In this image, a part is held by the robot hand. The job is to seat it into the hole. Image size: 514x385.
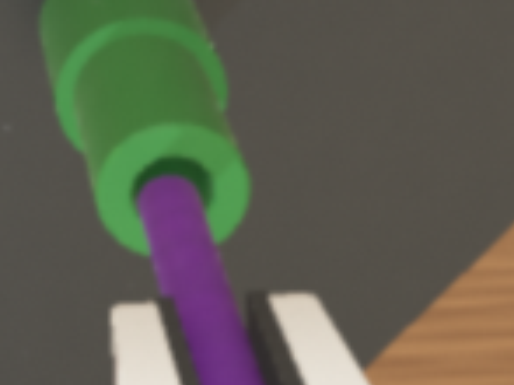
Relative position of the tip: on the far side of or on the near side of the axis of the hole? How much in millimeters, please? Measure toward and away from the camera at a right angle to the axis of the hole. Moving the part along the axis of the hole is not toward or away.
0.6 mm to the near side
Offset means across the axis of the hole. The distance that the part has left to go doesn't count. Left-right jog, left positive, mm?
-0.8 mm
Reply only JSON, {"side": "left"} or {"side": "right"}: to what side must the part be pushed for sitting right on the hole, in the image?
{"side": "right"}
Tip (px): x=168, y=203
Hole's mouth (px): x=173, y=193
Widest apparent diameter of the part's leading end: 62 px
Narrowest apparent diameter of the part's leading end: 54 px
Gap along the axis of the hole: 2.6 mm
